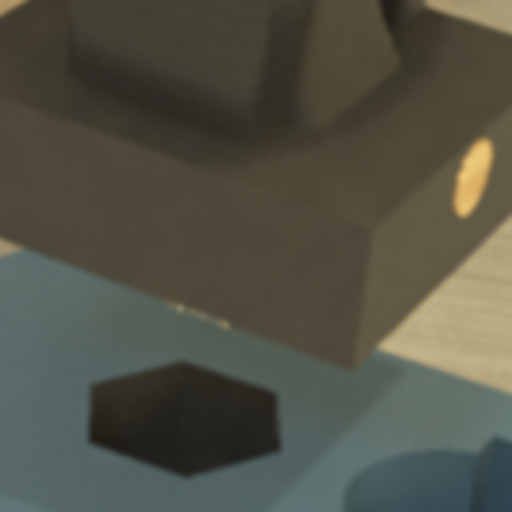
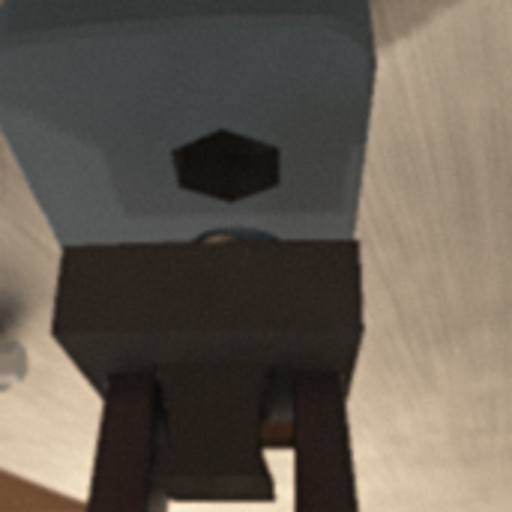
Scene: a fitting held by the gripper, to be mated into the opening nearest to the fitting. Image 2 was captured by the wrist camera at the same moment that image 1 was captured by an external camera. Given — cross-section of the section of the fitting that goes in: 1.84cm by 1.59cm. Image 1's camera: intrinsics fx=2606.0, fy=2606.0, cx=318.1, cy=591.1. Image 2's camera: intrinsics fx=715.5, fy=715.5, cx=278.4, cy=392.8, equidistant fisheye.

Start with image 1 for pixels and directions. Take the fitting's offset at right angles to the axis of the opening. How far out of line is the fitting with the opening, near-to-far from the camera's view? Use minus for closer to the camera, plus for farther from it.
-2.0 mm

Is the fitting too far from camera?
No

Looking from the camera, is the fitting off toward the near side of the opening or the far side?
Near side

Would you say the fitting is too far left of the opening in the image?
No

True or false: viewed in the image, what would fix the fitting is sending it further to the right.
False

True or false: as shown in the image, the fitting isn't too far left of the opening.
True

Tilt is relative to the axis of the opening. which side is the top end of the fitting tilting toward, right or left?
right
